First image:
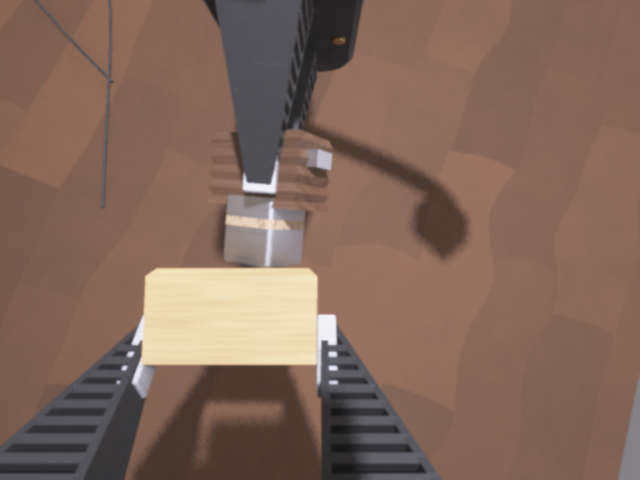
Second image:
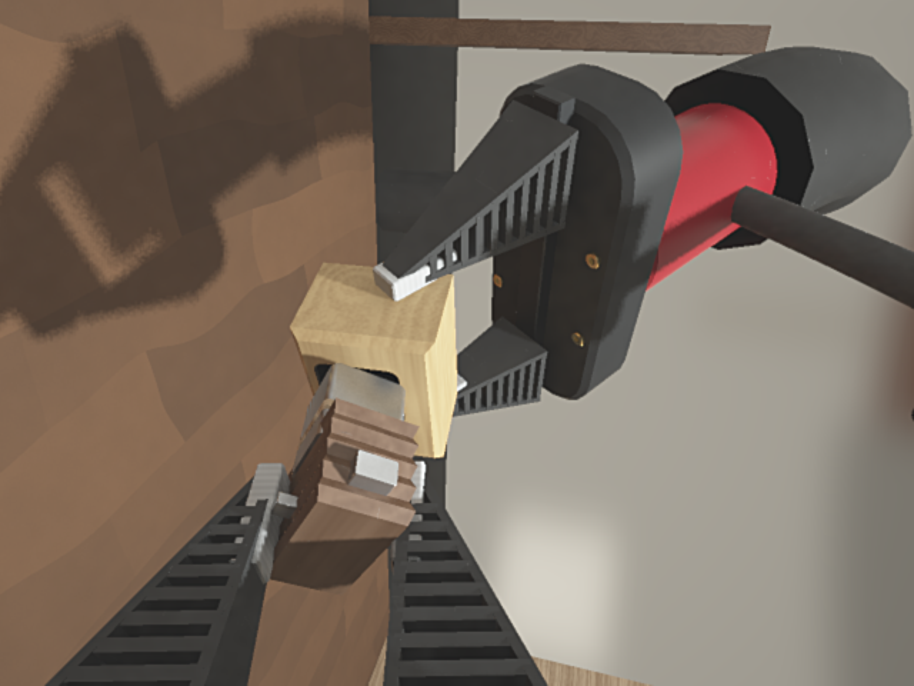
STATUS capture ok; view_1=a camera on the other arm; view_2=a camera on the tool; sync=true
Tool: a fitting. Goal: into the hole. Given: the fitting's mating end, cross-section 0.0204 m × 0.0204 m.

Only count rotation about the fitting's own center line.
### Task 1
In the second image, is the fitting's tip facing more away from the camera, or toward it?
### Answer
Away
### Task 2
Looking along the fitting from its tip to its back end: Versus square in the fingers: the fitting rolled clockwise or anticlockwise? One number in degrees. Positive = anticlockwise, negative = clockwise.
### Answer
30
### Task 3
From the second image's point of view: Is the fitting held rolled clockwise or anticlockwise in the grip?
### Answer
Clockwise
